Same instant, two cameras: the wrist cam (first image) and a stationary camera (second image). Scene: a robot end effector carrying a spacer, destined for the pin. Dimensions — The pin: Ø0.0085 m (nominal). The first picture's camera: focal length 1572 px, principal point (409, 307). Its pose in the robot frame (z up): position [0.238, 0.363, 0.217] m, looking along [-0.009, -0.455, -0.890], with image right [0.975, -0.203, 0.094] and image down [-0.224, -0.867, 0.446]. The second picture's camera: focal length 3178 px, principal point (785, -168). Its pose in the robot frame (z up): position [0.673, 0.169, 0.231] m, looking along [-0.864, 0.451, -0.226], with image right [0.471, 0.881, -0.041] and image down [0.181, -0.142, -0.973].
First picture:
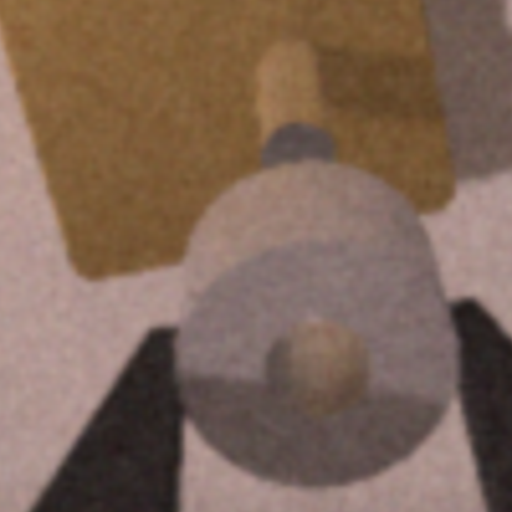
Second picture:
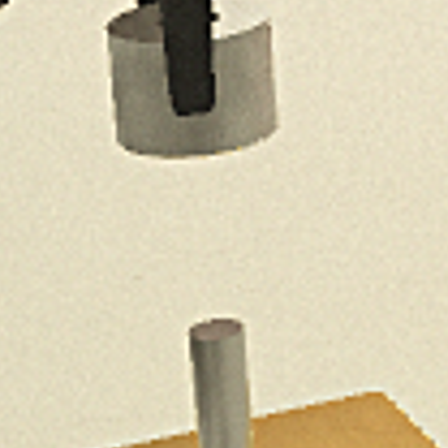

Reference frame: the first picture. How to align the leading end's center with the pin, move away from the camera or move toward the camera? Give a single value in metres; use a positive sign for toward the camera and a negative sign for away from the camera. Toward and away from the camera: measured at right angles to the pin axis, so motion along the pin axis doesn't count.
0.000

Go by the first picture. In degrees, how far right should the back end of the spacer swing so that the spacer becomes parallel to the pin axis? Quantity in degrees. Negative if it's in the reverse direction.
-0.1

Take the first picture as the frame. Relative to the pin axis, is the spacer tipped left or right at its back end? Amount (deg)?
0.1° right

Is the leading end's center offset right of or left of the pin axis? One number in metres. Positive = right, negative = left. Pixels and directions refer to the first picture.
0.000

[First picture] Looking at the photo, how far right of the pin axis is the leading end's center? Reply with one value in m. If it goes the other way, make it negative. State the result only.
0.000
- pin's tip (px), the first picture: (298, 157)
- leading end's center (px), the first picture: (310, 279)
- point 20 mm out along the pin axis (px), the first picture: (305, 228)
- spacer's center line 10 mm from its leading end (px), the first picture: (314, 327)
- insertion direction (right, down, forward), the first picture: [-0.09, -0.45, 0.89]
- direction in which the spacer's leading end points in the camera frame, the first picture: [-0.10, -0.45, 0.89]
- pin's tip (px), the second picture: (216, 329)
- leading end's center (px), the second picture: (198, 133)
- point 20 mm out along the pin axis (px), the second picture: (205, 204)
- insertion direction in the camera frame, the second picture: [0.04, 0.97, 0.23]
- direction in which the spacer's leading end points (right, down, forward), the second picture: [0.04, 0.97, 0.23]
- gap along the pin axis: 0.031 m
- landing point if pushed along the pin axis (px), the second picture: (215, 329)
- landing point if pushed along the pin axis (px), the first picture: (299, 158)

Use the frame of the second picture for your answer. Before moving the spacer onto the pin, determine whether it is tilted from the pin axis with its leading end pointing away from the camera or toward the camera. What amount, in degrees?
0.1° away
